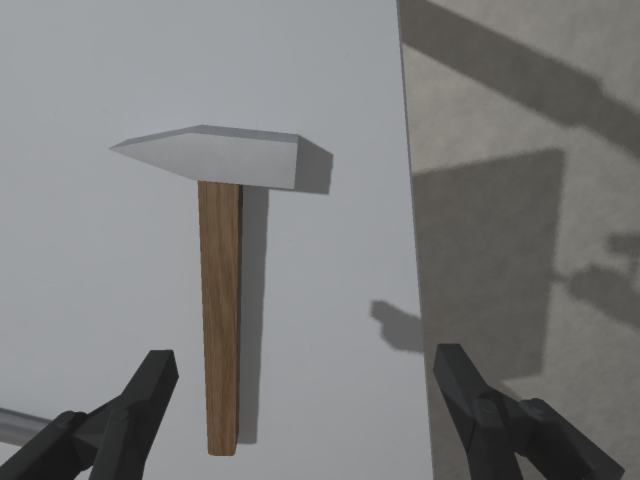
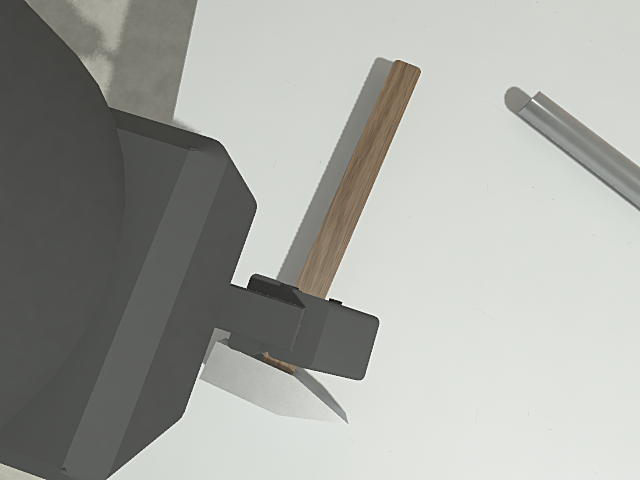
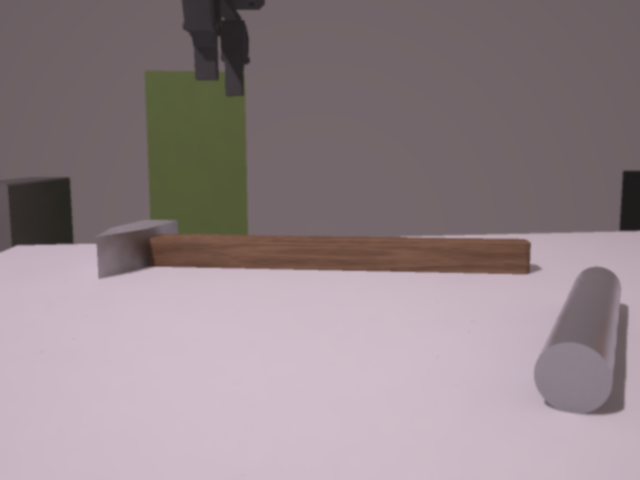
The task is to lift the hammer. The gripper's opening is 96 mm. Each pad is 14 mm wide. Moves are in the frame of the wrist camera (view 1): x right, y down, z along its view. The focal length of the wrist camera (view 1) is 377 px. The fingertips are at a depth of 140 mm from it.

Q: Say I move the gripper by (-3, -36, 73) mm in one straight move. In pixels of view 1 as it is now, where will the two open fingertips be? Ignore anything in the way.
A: (220, 256) and (390, 254)

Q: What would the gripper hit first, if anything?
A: Nothing

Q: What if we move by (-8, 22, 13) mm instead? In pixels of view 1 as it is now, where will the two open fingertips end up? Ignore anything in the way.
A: (168, 407) and (404, 400)

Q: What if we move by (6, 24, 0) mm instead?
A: (193, 428) and (451, 421)

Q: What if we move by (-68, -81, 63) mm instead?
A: (93, 173) and (274, 172)
